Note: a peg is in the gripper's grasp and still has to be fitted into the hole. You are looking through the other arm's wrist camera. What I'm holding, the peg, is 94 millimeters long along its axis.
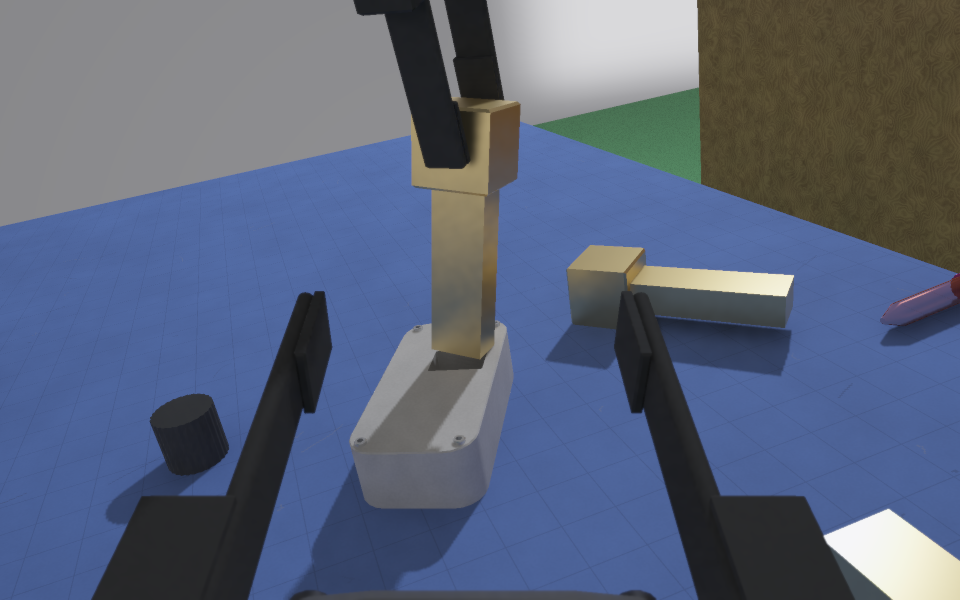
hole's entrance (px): (458, 359)
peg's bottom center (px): (463, 346)
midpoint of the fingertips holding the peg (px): (467, 137)
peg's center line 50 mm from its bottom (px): (465, 224)
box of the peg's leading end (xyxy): [431, 335, 494, 359]
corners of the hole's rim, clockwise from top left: (436, 351), (488, 348), (482, 368), (427, 371)
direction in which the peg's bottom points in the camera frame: [-0.02, 0.93, 0.37]
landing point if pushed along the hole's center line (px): (464, 352)
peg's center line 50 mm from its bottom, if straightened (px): (441, 228)
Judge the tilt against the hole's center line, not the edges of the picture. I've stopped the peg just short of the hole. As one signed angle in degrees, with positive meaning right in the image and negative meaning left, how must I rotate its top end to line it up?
-10°
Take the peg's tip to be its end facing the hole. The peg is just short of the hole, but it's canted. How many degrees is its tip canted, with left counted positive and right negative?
+10°
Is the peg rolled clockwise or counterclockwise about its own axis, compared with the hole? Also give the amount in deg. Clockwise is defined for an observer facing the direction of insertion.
clockwise, 13°
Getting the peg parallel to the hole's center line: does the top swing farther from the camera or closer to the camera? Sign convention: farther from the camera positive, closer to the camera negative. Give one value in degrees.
-2
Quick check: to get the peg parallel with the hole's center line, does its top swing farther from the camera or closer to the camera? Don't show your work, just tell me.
closer
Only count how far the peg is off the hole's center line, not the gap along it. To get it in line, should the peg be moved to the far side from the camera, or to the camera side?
To the camera side, 5.2 mm.
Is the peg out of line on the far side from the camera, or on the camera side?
On the far side from the camera, 5.2 mm.
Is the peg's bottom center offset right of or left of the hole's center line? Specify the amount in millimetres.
right, 2.7 mm
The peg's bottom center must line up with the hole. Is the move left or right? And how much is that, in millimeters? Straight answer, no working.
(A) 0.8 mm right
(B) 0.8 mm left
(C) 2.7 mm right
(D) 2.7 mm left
D
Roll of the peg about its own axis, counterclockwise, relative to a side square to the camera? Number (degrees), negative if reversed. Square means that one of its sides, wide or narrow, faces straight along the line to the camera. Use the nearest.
-24
